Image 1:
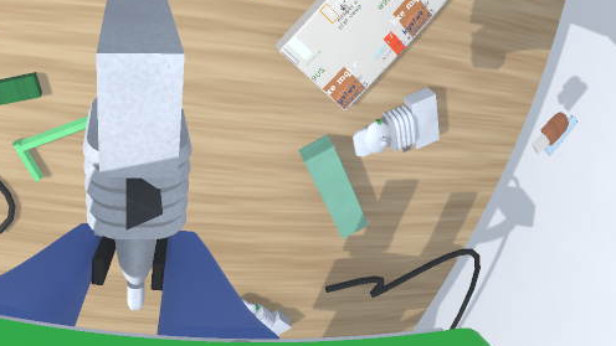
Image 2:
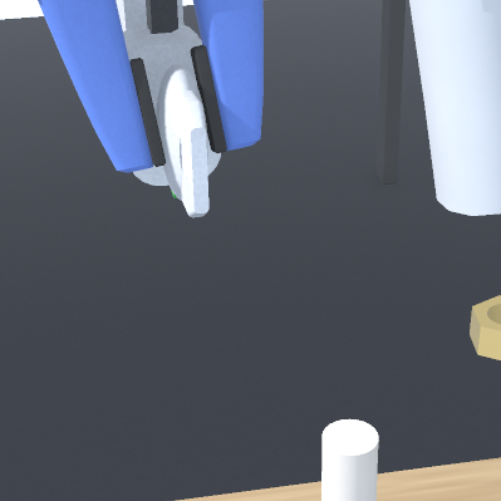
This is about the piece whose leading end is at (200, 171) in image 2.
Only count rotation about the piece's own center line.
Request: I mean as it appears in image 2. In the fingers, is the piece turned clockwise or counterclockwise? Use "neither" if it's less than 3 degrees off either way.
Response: clockwise

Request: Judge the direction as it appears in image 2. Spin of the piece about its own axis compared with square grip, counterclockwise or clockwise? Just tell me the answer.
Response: clockwise
